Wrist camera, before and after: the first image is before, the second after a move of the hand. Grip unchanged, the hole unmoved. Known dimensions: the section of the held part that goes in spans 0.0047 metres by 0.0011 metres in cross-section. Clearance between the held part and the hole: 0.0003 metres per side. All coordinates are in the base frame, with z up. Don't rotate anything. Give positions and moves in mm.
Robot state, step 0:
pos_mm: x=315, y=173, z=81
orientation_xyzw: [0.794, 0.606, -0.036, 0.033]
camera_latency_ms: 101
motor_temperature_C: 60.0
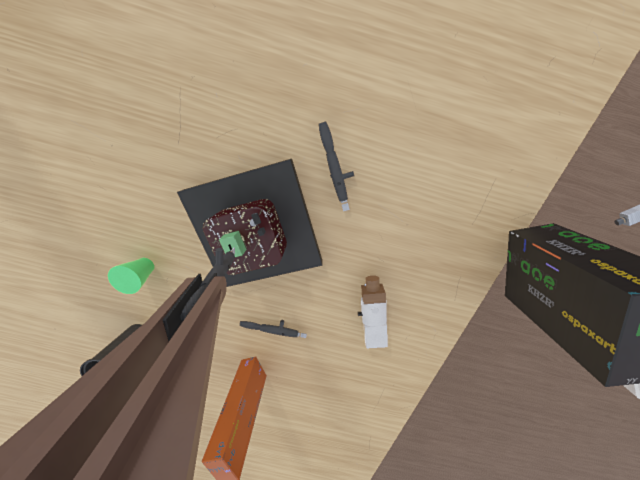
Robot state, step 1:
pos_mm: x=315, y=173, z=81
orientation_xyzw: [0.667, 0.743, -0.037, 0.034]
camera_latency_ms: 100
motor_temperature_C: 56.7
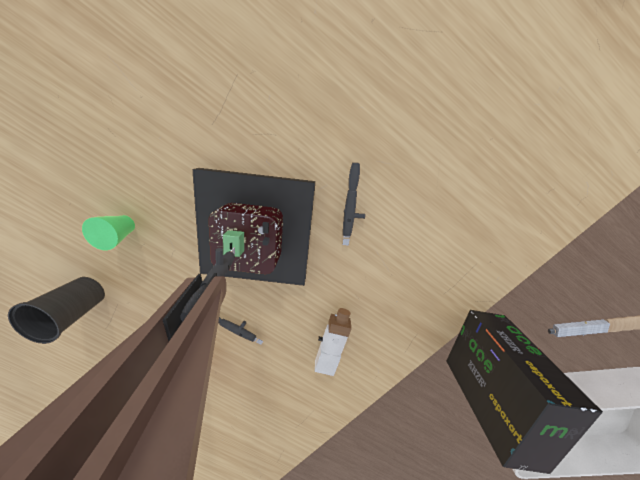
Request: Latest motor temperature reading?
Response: 56.7 C
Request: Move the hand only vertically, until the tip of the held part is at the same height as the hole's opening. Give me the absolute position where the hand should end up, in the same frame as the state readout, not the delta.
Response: x=315, y=173, z=79
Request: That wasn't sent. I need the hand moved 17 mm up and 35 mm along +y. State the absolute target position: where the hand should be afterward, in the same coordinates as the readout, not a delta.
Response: x=315, y=208, z=98
